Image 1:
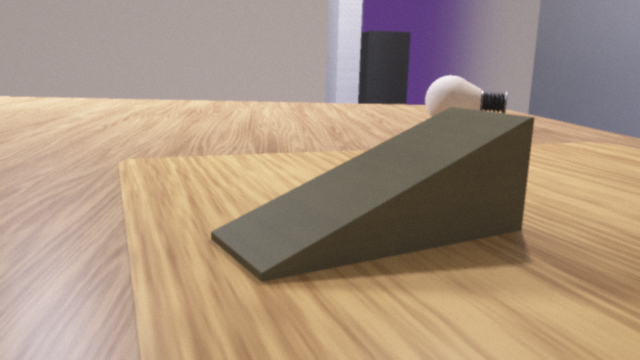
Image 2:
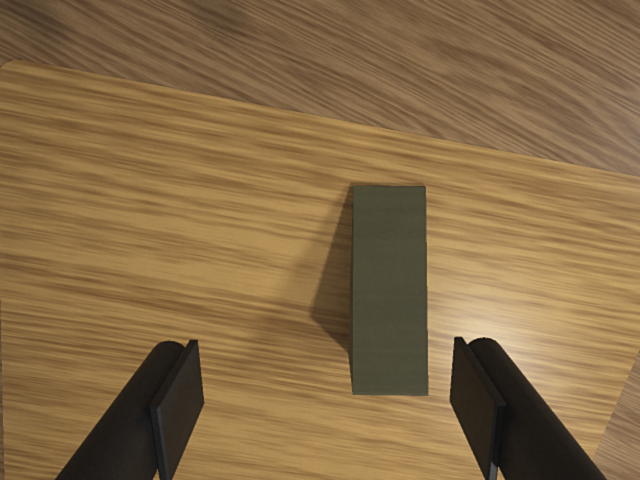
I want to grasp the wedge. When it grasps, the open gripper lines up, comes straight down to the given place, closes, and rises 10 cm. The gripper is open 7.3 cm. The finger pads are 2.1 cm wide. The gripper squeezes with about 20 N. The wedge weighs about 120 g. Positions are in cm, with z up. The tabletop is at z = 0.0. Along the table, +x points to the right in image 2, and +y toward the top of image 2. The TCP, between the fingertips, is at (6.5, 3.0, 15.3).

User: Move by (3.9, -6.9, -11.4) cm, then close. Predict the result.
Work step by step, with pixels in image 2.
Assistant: Open fingertips: (327, 365) and (450, 363)
Their height above the table: 3.9 cm
Way in: clear.
The fingers overlap it by 0.7 cm from their tips.
Width at the pads: 4.4 cm
Once gripped, the pads press on it head-on.
Weight: about 120 g
Center of mass: (386, 308), 2.8 cm horizontally from the middle of where it's gripped
The pads can hold that.
Answer: It's held firmly, and lifts cleanly.

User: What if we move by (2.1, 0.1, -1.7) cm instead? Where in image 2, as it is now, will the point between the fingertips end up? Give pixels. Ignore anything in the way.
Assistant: (389, 339)
